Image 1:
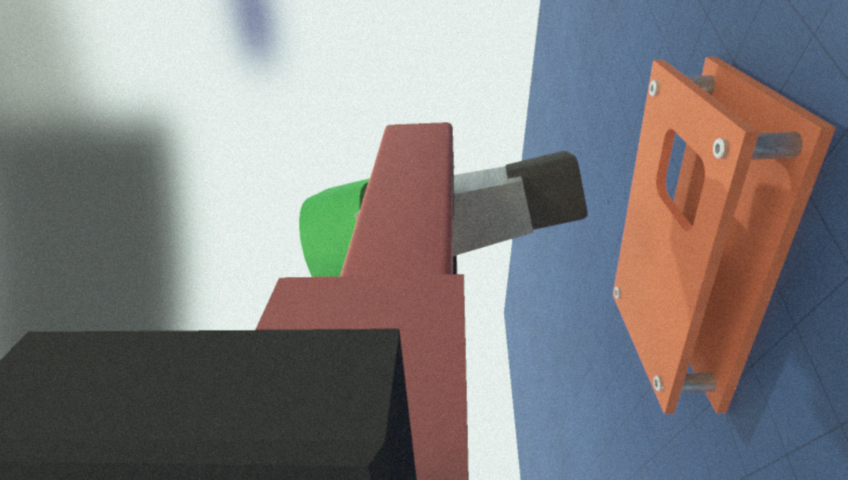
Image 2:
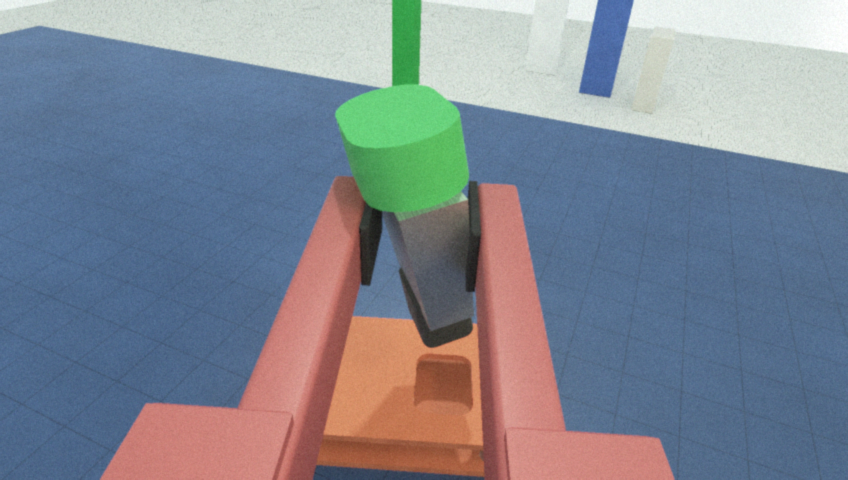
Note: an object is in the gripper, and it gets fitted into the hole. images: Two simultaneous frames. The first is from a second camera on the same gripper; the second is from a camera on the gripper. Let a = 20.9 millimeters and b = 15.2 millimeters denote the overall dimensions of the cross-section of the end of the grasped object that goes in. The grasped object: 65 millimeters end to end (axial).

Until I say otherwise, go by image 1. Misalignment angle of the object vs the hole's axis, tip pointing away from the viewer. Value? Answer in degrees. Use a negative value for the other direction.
-7

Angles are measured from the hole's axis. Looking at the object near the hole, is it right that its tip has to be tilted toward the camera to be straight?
No

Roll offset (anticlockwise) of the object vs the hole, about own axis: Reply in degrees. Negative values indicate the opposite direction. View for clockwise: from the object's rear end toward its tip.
20

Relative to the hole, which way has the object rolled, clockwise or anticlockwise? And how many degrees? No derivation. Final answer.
20° anticlockwise

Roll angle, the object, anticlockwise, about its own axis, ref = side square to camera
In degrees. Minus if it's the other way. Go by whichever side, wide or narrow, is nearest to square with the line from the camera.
-10

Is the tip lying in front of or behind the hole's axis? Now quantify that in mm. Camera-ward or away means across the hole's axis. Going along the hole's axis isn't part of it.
5.2 mm behind

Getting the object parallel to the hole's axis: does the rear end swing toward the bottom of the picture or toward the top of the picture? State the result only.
Up

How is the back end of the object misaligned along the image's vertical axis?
Tilted down

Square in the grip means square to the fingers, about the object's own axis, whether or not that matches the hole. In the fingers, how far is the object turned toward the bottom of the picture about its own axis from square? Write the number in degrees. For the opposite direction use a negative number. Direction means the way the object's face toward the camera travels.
-20

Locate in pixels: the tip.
[576, 182]

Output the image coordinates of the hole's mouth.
[678, 178]

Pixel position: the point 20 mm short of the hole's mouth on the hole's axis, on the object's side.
[590, 182]

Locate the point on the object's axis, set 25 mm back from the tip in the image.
[477, 205]

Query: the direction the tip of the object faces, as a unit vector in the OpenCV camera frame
[0.96, -0.21, -0.19]

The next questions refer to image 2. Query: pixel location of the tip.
[440, 320]

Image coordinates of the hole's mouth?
[443, 382]

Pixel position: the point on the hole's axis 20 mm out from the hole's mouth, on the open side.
[447, 337]

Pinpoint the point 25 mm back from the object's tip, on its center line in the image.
[425, 252]

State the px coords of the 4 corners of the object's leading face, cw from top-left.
[408, 308], [452, 294], [474, 333], [427, 350]

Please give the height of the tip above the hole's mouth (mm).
22.0

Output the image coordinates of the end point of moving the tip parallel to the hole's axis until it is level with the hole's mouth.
[436, 370]

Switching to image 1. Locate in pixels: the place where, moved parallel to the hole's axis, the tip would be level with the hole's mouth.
[668, 178]

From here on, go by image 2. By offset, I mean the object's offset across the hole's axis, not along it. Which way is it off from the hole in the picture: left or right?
Left

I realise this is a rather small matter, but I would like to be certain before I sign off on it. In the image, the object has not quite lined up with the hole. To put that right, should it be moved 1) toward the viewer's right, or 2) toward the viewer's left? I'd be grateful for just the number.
1
